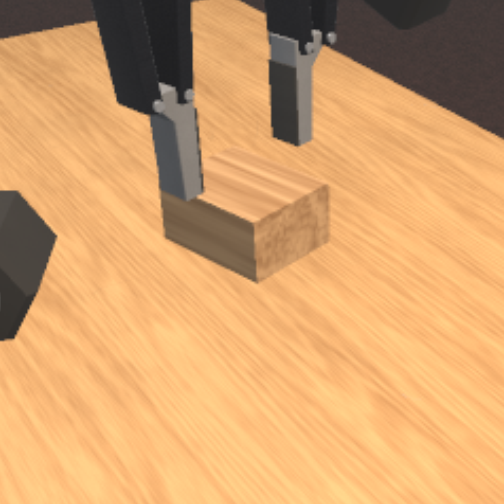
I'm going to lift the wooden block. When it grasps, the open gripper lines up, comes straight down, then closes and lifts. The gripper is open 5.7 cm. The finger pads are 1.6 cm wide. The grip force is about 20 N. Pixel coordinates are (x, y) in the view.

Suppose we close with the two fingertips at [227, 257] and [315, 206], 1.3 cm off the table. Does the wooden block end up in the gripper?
Yes
